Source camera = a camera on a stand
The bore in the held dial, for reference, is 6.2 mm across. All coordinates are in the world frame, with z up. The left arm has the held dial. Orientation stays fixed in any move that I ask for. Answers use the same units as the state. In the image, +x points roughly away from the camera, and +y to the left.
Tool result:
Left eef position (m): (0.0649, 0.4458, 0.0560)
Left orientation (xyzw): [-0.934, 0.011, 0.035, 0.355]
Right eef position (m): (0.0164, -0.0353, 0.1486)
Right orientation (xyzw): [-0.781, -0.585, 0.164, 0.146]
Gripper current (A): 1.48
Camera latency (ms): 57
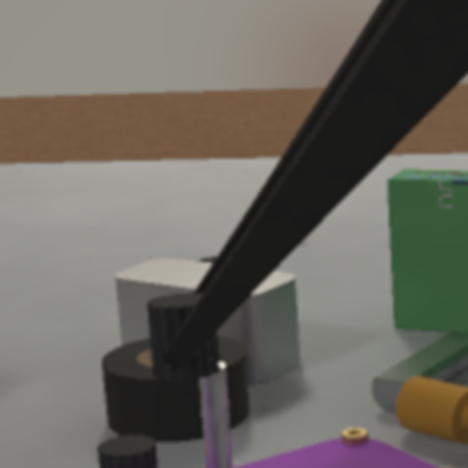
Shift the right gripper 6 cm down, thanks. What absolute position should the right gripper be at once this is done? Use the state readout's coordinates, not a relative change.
(0.0164, -0.0353, 0.0886)
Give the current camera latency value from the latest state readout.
57 ms
